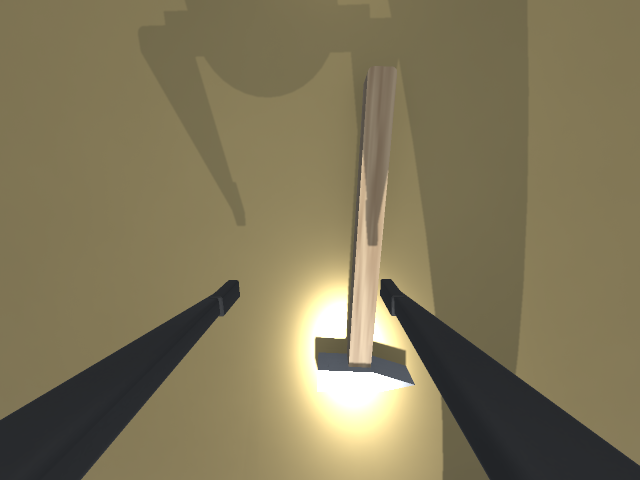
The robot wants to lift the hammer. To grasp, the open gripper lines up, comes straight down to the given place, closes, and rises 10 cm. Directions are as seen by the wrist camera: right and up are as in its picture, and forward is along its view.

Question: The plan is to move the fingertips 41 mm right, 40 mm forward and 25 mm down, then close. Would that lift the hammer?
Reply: Yes

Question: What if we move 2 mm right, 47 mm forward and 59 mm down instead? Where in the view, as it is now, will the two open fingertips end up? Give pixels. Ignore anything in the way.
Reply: (262, 347) and (367, 347)

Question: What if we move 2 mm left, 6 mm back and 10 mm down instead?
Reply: (232, 306) and (379, 306)

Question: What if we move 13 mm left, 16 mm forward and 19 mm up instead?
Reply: (230, 256) and (355, 255)

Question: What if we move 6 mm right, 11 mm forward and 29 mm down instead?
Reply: (254, 328) and (385, 328)

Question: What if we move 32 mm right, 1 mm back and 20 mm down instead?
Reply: (290, 320) and (432, 320)

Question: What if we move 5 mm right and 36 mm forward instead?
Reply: (262, 278) and (373, 277)

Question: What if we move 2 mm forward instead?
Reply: (240, 287) and (379, 286)
